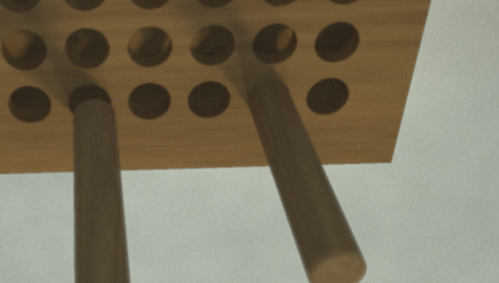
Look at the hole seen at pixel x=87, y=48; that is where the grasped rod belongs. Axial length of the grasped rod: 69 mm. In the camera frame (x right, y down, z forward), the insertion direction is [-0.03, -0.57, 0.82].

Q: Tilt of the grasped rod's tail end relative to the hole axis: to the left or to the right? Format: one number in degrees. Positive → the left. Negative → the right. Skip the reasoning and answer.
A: -2
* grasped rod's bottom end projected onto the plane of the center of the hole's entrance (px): (94,107)
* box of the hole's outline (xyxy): [64, 28, 109, 68]

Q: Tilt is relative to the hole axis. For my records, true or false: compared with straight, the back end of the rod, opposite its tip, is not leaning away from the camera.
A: False

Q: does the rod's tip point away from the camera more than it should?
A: no

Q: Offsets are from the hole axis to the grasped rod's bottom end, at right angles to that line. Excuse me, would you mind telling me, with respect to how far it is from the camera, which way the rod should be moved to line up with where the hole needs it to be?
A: Nearer the camera

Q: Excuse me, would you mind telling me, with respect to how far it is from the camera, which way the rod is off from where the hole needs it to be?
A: Too far from the camera
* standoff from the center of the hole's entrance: 3 mm
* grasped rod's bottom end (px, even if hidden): (94,115)
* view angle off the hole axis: 26°
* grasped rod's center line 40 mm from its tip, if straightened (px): (93,243)
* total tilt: 5°
